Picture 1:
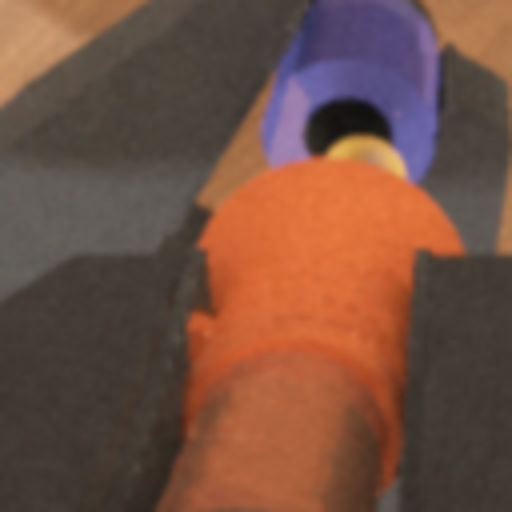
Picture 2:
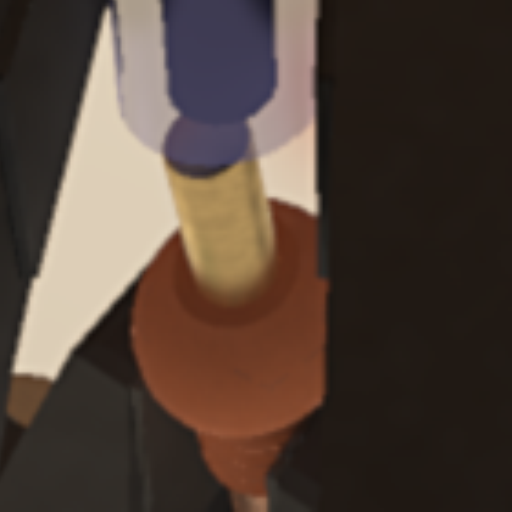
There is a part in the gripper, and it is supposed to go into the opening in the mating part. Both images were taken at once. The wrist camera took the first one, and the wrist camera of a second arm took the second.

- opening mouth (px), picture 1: x=348, y=137
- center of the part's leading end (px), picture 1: x=363, y=175
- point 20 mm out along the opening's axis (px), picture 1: x=330, y=249
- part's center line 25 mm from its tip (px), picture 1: x=330, y=297
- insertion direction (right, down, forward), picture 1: [0.00, -0.44, 0.90]
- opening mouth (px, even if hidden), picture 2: x=222, y=82
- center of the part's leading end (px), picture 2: x=206, y=140
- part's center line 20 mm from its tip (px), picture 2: x=240, y=282
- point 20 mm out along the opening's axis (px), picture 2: x=231, y=256
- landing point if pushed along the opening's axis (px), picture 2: x=202, y=74
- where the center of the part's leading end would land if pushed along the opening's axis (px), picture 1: x=368, y=138

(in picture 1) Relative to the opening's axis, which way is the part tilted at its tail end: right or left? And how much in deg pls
3° left

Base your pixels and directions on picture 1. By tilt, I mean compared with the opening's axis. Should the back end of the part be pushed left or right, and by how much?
Right, 3°

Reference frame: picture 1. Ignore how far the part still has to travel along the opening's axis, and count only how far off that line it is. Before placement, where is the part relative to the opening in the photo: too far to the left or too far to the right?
It's too far to the right.

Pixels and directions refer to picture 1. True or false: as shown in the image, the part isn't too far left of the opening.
True

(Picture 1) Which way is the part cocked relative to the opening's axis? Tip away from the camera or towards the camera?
away

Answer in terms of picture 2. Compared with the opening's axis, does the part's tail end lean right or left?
right

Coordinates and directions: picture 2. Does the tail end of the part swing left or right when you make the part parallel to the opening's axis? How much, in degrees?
7° left

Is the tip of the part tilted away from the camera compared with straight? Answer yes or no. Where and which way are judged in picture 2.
no
